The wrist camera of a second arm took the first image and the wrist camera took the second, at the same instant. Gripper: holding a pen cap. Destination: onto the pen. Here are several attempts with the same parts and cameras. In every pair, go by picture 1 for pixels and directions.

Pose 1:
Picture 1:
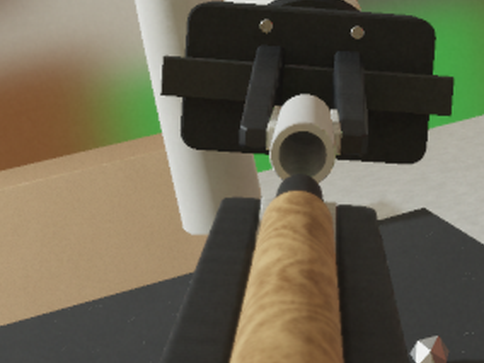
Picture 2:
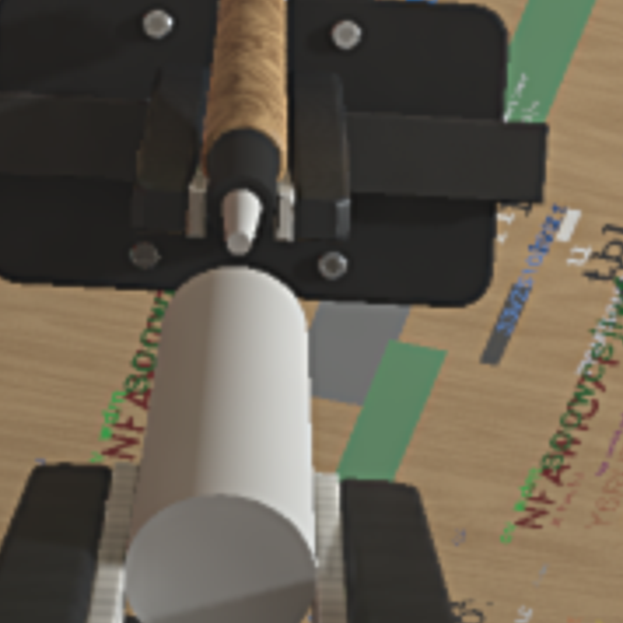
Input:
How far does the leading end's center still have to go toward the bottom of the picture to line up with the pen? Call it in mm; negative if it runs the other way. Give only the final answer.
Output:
0.0
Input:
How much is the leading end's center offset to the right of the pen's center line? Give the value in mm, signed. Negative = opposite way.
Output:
0.0

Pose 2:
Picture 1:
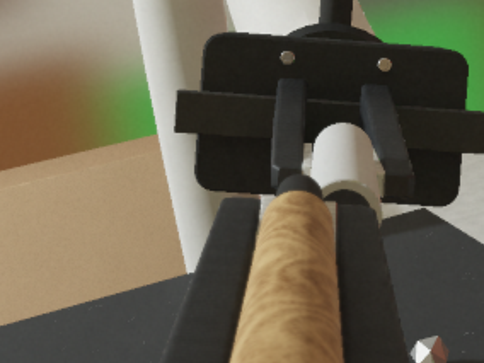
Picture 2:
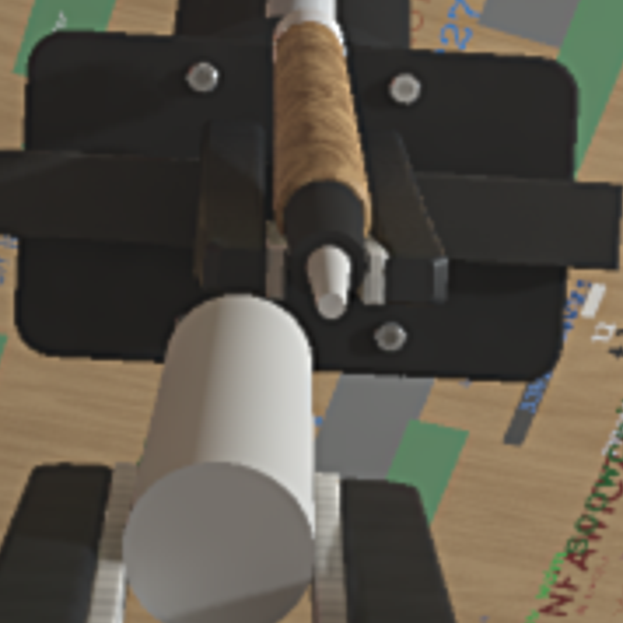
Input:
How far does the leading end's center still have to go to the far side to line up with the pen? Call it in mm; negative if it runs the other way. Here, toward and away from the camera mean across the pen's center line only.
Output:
-7.1
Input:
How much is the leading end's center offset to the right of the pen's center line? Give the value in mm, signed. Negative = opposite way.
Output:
8.0

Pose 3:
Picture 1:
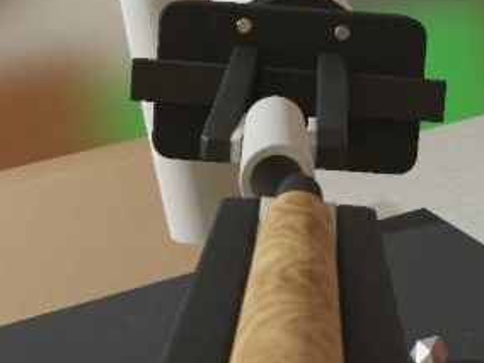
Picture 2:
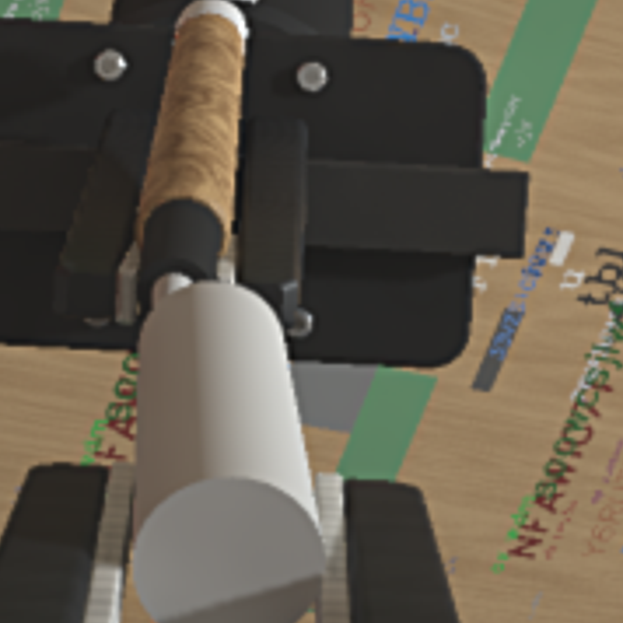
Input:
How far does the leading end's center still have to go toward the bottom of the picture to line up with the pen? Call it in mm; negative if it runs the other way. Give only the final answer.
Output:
-0.2
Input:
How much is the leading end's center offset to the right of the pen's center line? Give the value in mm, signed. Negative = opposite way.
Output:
-4.3

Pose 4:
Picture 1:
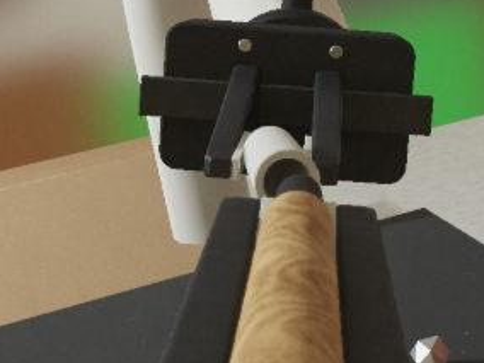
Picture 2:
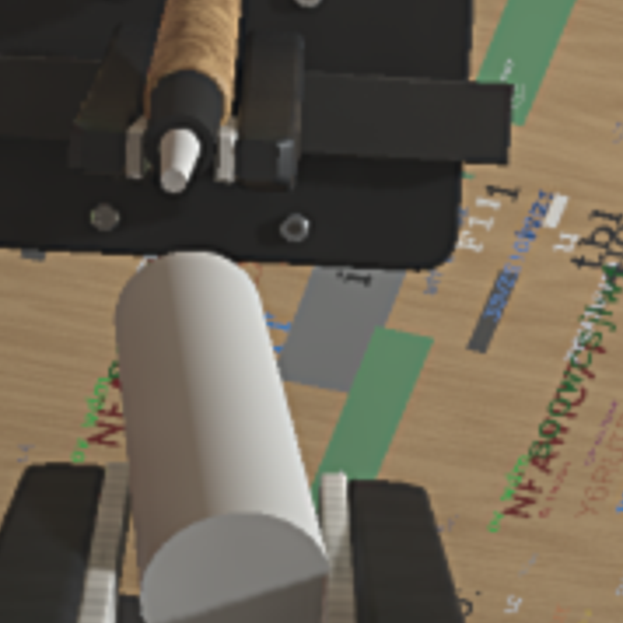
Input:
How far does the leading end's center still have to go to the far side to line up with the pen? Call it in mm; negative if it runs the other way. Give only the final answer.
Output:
-5.9
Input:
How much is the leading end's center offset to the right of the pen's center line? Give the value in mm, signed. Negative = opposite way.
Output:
-2.6

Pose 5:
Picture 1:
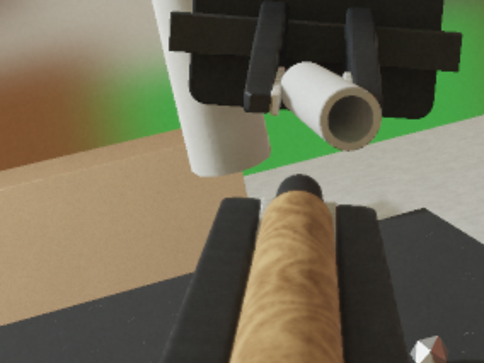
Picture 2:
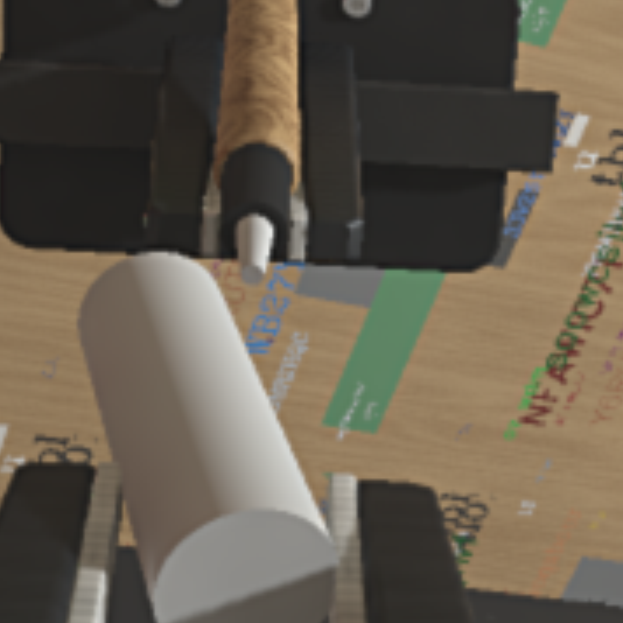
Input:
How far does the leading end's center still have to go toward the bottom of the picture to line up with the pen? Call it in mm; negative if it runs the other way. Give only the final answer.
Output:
7.3
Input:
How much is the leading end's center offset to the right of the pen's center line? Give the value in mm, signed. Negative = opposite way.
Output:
10.3

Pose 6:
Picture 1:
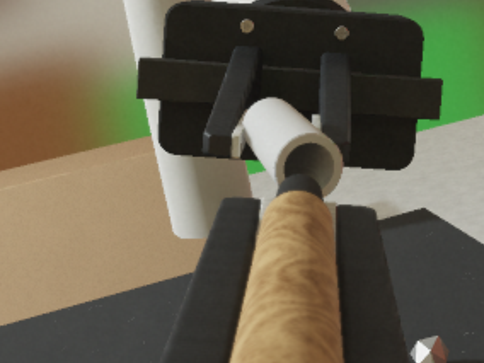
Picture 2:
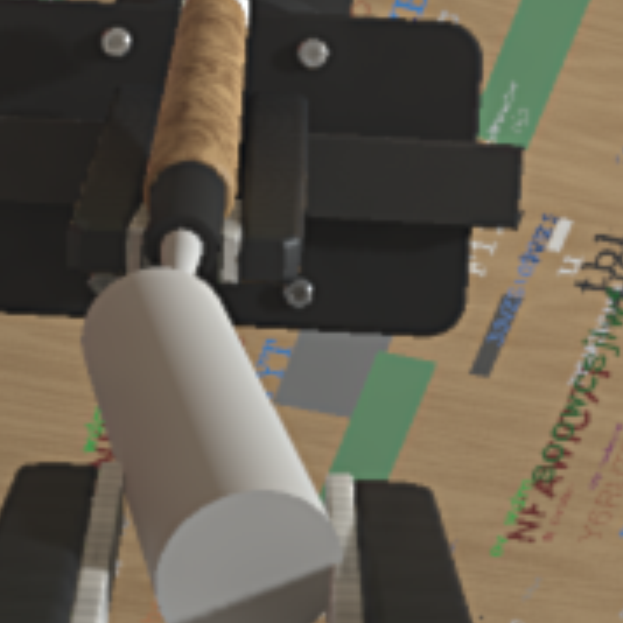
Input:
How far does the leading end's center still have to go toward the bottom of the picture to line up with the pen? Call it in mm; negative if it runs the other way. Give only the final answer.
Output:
-0.1
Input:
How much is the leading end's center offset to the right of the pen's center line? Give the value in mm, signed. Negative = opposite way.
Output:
1.5
